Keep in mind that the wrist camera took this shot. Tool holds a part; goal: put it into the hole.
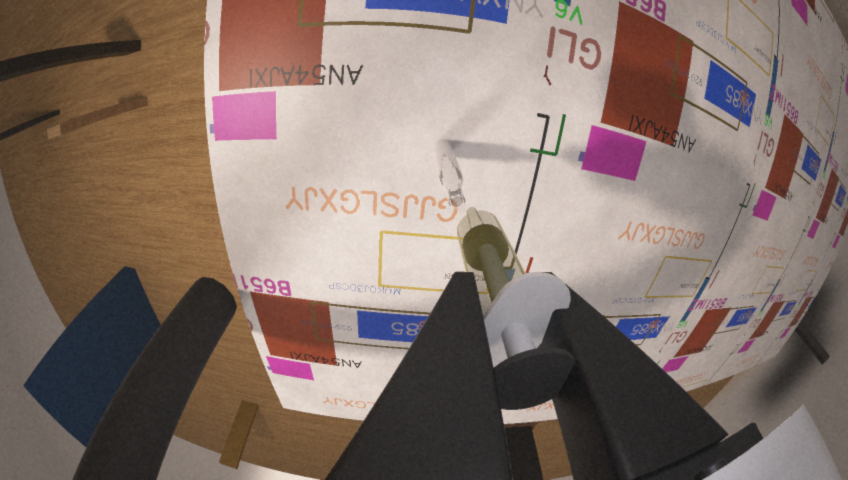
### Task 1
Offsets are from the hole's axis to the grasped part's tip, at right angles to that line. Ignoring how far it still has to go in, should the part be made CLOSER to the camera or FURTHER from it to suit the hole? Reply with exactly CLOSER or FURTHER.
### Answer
FURTHER
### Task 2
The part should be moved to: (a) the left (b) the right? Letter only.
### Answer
a
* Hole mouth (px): (456, 201)
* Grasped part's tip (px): (471, 211)
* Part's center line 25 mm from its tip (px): (482, 241)
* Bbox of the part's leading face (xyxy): [466, 207, 476, 216]
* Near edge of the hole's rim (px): (455, 196)
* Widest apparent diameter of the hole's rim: 12 px
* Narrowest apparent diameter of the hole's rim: 11 px
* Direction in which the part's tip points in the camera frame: [-0.02, -0.48, 0.88]
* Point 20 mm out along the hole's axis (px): (461, 219)
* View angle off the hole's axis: 24°
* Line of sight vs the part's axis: 26°
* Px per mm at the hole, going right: 2.0
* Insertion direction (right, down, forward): [-0.01, -0.50, 0.87]
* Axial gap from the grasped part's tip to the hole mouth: 24.7 mm
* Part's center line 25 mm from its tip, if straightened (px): (481, 242)
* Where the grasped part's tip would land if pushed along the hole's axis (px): (464, 190)
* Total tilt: 1°
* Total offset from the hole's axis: 6.7 mm
